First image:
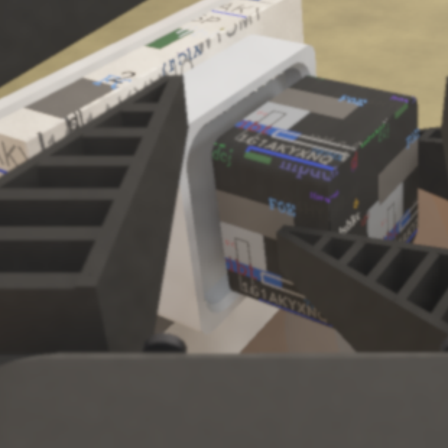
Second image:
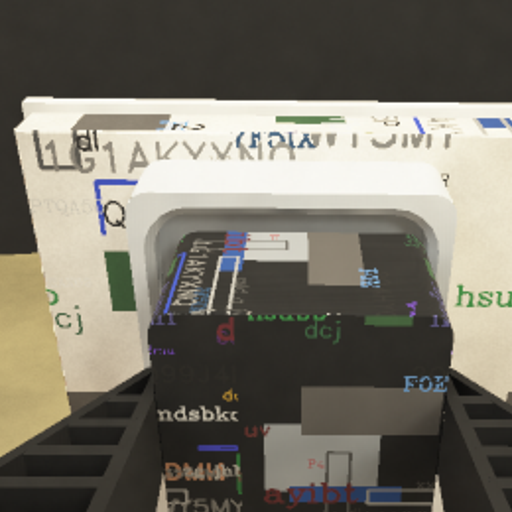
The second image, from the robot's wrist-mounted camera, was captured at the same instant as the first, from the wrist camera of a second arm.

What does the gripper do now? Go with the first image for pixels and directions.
It's lined up and straight, so push it straight in.
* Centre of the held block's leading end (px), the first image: [272, 180]
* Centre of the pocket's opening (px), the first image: [261, 184]
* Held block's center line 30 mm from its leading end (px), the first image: [356, 204]
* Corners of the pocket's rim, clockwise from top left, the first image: [187, 143], [306, 60], [315, 215], [211, 317]
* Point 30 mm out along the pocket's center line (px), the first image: [345, 209]
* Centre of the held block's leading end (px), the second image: [301, 342]
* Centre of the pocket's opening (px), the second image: [292, 340]
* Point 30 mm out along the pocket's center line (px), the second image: [291, 415]
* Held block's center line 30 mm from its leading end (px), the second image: [301, 417]
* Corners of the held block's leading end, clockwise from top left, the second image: [174, 230], [428, 233], [407, 436], [193, 436]
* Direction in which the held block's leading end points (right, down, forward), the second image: [-0.02, -0.55, 0.83]
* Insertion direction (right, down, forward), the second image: [-0.03, -0.56, 0.83]
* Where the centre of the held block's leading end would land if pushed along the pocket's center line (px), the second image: [301, 336]
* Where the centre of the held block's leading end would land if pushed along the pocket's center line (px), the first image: [264, 177]
